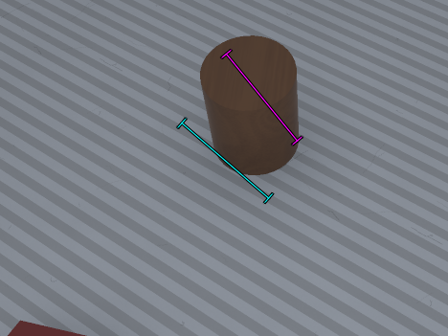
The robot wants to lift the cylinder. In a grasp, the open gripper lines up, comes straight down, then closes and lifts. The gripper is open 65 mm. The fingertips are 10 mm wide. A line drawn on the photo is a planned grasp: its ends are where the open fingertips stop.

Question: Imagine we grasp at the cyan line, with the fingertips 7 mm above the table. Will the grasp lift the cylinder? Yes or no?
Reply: No
